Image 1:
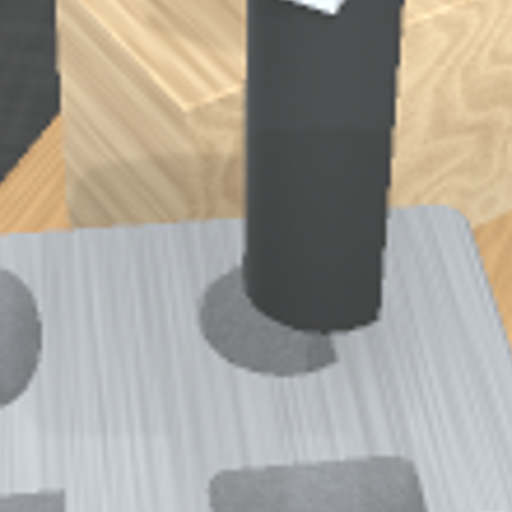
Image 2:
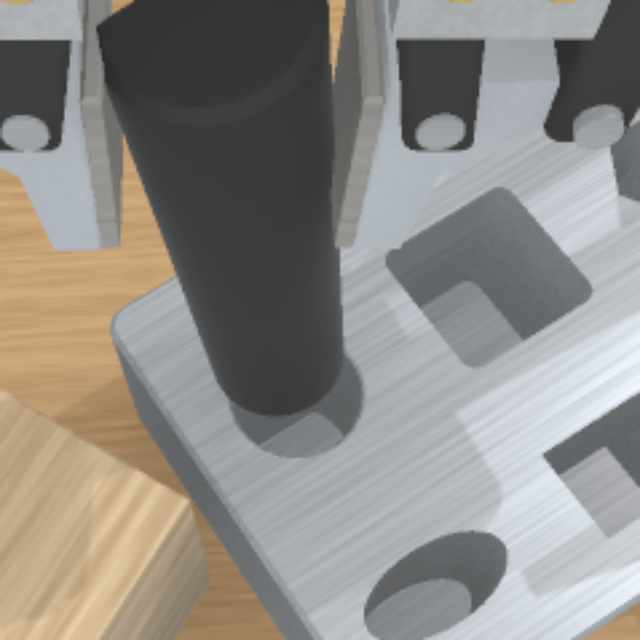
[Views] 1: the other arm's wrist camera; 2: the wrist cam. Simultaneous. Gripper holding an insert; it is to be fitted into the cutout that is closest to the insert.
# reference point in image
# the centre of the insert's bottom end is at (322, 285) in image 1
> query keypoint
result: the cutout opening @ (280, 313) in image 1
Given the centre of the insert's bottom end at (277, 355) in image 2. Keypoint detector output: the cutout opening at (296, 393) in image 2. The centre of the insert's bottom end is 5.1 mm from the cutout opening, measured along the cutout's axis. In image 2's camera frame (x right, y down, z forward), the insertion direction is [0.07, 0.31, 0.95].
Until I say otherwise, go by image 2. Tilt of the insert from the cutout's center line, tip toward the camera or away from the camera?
Away

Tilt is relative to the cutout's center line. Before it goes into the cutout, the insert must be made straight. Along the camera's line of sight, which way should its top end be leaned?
Away from the camera

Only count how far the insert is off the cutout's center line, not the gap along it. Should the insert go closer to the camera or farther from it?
Closer

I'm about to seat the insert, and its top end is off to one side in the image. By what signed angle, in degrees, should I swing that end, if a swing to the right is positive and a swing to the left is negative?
4°

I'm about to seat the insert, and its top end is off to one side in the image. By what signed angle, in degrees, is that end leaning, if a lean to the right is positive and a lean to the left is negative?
-4°

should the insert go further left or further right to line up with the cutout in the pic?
further right

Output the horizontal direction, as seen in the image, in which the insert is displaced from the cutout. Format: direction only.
left

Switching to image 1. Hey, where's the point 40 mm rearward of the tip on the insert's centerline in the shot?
(333, 56)

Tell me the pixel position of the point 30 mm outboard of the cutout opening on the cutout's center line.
(289, 161)

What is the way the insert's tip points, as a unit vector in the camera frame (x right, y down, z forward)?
[-0.02, 0.81, 0.58]

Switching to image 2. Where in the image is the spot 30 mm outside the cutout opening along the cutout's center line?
(299, 316)

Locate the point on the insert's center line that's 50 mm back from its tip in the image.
(248, 215)

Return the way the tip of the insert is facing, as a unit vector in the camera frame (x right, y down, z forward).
[0.14, 0.25, 0.96]

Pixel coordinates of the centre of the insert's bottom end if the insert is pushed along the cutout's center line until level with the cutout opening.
(277, 367)

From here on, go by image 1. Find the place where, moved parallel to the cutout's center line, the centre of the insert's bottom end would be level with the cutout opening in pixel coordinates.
(320, 309)

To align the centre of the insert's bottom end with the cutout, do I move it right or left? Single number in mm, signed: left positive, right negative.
+5.9

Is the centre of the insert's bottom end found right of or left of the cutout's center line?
Right
